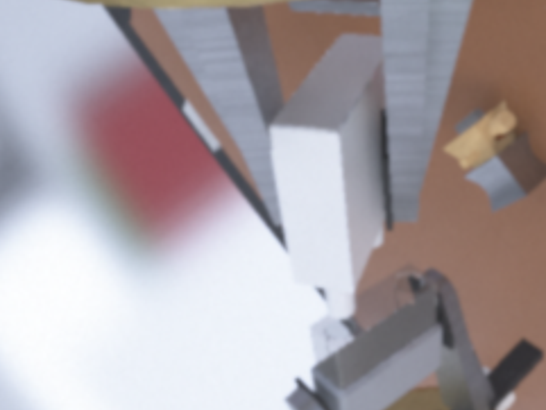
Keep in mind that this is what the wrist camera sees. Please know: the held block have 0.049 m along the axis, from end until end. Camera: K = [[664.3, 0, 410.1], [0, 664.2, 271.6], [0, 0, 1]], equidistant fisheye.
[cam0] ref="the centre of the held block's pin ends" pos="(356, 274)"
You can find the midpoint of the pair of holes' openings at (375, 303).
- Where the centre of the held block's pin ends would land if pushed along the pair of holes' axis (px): (360, 317)
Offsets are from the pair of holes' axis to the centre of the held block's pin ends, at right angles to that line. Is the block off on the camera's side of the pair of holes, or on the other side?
the camera's side
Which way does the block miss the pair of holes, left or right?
left
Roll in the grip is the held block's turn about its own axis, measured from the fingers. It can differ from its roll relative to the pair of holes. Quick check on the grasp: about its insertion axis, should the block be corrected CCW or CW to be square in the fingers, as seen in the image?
CCW
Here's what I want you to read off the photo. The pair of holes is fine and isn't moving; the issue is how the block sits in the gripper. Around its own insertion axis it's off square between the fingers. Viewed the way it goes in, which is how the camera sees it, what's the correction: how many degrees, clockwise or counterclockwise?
14 degrees counterclockwise
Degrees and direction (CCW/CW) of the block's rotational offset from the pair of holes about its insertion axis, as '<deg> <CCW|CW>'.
33 CCW
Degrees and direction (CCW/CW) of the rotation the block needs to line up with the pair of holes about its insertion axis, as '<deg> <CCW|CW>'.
33 CW
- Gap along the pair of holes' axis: 13.7 mm
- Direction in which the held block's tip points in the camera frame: [0.01, 0.72, 0.69]
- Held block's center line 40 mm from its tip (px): (343, 116)
